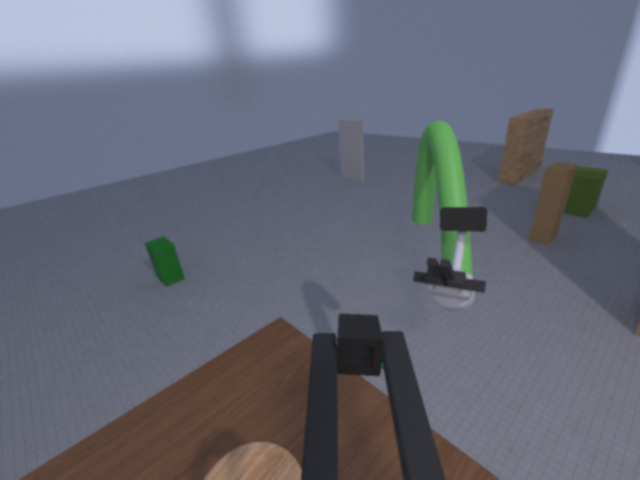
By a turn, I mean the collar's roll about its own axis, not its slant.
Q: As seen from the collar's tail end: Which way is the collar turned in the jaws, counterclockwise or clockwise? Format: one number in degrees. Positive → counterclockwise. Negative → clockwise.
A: -5.3
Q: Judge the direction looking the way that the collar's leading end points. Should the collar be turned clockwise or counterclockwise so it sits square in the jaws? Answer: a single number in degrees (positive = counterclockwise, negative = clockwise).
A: 5.3
